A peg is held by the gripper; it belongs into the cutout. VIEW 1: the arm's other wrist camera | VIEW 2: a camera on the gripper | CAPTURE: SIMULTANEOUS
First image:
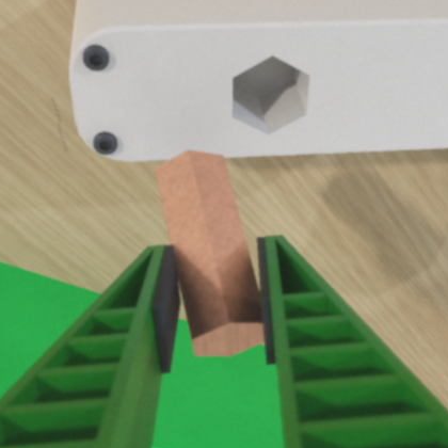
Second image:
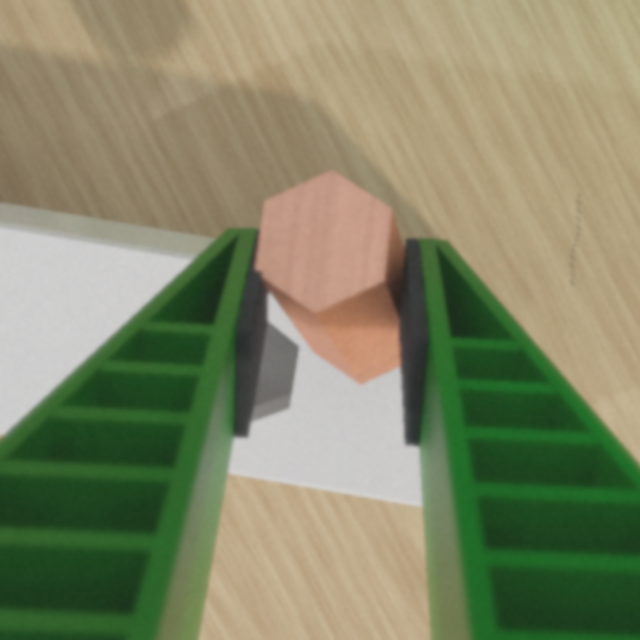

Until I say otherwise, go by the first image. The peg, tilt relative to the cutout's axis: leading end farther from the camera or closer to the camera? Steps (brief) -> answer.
Leading end at (190,173)
30 mm back along its center line: (223,310)
If it were straight, that would be at (202,275)
The difference has a component of 47.1 px farther from the camera
At about 4.28 px/mm, that's 47.1 / 4.28 = 11.0 mm
Its rear end leans asin(11.0 / 30) = 22° that way, so its leading end points closer to the camera
Answer: closer

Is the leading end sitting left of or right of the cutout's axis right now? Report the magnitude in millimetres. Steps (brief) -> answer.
Leading end at (190,173), cutout at (270,96)
Gap along the axis ≈ 10.6 mm
Pushed straight in, it lands at (187,143)
Its miss has a component of 90.5 px left
Scale that way ≈ 4.98 px/mm
Offset = 90.5 / 4.98 = 18.2 mm
Answer: left, 18.2 mm

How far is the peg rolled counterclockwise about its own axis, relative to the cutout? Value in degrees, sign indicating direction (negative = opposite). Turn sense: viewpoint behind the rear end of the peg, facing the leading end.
5

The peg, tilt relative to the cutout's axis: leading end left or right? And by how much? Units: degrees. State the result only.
left, 4°

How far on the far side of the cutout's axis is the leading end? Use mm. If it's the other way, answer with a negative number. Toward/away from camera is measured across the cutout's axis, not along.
6.9
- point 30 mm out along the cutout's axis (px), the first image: (295,184)
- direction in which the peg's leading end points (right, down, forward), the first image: [-0.23, -0.86, 0.45]
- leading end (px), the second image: (366,327)
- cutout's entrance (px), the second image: (240,368)
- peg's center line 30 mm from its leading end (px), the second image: (332,257)
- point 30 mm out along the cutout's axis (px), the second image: (198,410)
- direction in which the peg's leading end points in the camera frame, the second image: [0.10, 0.28, 0.95]
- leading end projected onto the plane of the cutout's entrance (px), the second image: (371,317)
